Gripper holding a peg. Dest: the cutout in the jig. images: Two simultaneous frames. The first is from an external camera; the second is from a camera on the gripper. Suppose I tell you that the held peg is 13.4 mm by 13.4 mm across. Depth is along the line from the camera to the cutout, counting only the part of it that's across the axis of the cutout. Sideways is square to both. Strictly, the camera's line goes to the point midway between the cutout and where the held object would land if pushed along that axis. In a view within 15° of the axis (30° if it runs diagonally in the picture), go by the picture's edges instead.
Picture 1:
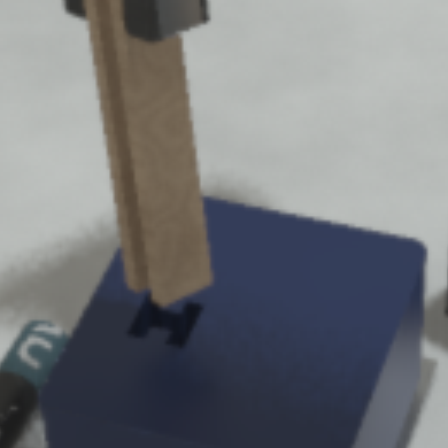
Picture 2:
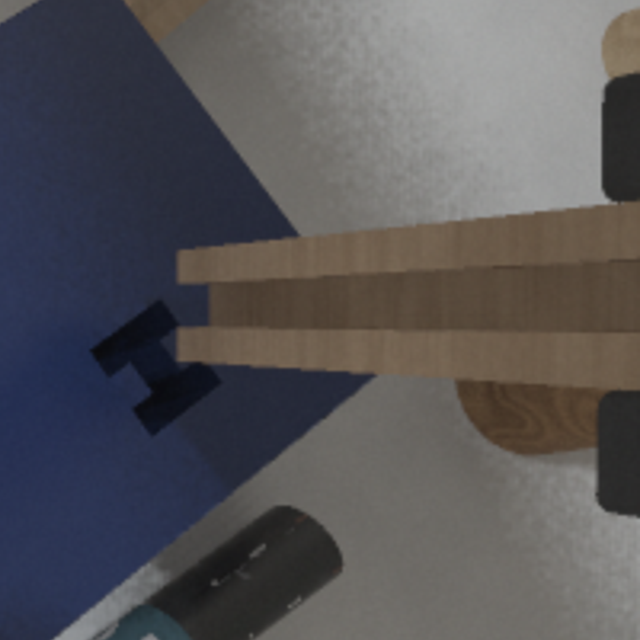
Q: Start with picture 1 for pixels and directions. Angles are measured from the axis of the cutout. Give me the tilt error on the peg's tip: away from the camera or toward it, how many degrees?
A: Toward the camera, 18°
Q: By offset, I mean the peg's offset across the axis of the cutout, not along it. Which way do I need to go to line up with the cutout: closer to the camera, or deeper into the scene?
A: Deeper into the scene.
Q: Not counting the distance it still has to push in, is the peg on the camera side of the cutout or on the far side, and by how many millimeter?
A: On the camera side, 3.9 mm.
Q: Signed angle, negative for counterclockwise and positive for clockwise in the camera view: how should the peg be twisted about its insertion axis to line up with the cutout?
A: -31°
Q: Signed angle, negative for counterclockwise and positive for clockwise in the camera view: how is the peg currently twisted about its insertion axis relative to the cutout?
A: 31°
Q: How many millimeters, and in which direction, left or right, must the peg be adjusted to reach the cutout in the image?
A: 1.6 mm, left
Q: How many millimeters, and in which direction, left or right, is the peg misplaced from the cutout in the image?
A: 1.6 mm, right
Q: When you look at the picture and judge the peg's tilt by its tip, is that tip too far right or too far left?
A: The tip is too far right.
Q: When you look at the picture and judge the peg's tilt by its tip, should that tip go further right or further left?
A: The tip should go further left.
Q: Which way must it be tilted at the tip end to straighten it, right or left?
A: left
